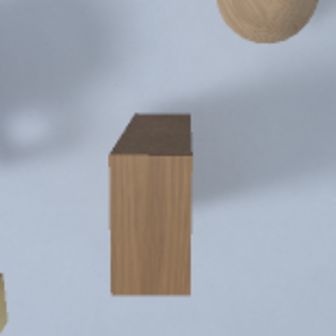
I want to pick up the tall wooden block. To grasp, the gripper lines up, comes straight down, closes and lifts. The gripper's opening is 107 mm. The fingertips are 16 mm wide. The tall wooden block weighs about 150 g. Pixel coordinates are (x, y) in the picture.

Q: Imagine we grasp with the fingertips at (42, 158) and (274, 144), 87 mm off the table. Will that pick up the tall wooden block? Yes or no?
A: Yes
